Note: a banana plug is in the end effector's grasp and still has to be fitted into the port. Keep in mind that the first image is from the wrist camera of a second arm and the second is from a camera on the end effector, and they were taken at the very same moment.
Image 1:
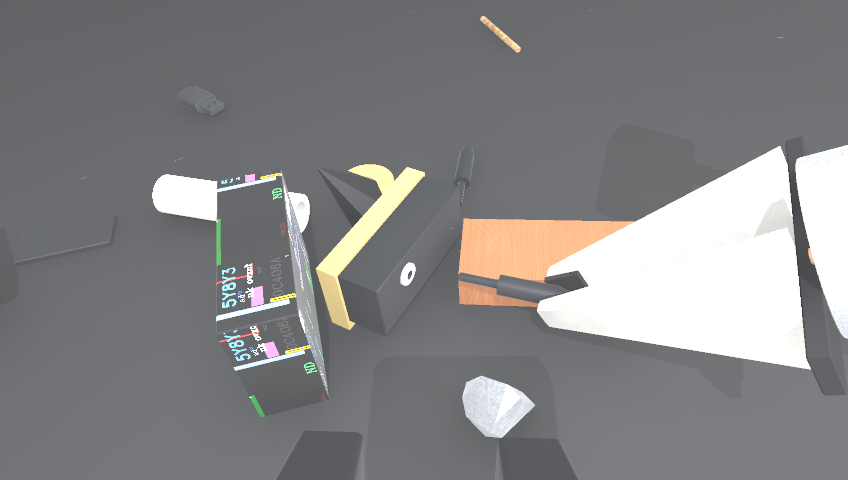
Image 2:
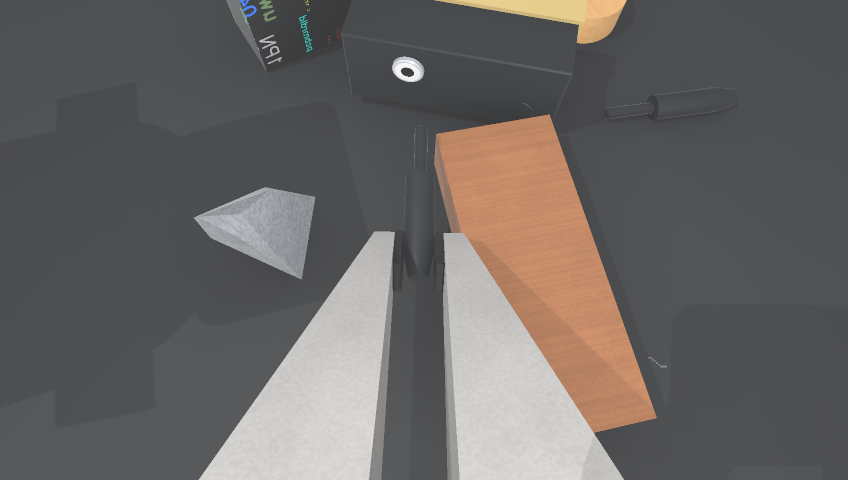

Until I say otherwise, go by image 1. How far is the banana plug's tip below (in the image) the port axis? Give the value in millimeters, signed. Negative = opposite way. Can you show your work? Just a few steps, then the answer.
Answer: Tip at (459, 276), port at (409, 274)
Gap along the axis ≈ 20.1 mm
Pushed straight in, it lands at (419, 261)
Its miss has a component of 15.8 px up in the image
Scale that way ≈ 2.23 px/mm
Offset = 15.8 / 2.23 = 7.1 mm
Answer: -7.1
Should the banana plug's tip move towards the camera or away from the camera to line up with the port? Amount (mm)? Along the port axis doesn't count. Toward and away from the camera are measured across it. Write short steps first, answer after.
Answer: Image 1: tip at (459, 276), port at (409, 274)
Image 2: tip at (421, 127), port at (407, 72)
Let g be the gap along the axis, d the offset away from image 1's camera, and s the offset downward in image 1
s ≈ -7.1 mm
In image 1 it looks 20.4 mm out along the axis: 0.91 g + 0.4 d + 0.01 s = 20.4
In image 2 it looks 8.7 mm across the axis (right is positive): 0.73 d - 0.68 s = 8.7
Solving: g = 20.2 mm, d = 5.3 mm
Answer: 5.3 mm towards
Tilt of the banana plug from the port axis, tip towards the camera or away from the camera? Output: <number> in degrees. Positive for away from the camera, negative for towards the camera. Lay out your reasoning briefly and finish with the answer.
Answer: If it were straight, the banana plug would be seen about 71° from end-on
It's seen about 77° from end-on
Its tail end leans 77 - 71 = 6° away from the camera, so its tip points towards the camera
Answer: -6
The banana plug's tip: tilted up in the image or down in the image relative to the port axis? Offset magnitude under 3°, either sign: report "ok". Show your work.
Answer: Tip at (459, 276)
30 mm back along its center line: (526, 290)
If it were straight, that would be at (522, 299)
The difference has a component of 10.5 px up in the image
At about 2.37 px/mm, that's 10.5 / 2.37 = 4.4 mm
Its tail end leans asin(4.4 / 30) = 8° that way, so its tip points down in the image
Answer: down
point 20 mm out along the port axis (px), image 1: (449, 290)
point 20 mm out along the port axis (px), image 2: (393, 122)
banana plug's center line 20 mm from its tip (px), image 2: (420, 184)
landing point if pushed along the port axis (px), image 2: (433, 76)
